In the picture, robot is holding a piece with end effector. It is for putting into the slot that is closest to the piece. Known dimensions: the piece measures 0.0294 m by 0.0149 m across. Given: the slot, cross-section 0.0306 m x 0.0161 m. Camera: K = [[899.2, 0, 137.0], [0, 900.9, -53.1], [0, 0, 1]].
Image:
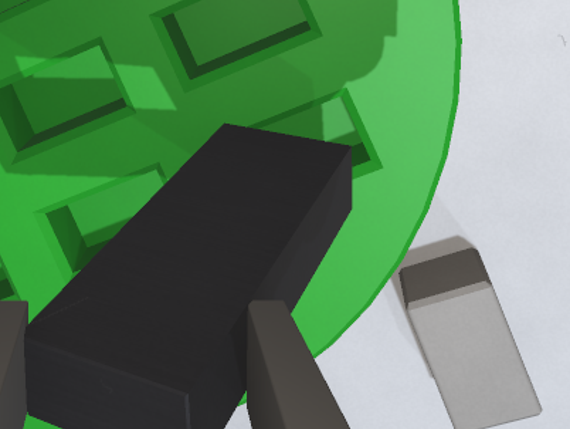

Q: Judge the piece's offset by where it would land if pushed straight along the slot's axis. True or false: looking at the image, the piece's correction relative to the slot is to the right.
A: True
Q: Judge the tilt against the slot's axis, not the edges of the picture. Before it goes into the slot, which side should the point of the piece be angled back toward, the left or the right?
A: It should be angled back toward the left.
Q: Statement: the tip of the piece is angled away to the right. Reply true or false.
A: true
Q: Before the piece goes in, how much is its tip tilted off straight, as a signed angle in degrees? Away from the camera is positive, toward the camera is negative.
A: -11°
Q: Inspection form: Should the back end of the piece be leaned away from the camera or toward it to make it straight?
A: The back end should be leaned 11° toward the camera.
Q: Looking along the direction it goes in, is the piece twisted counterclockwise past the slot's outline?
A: No.
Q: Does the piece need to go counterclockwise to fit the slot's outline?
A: Yes
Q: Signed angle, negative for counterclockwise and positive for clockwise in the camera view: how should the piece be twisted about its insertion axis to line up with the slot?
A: -25°
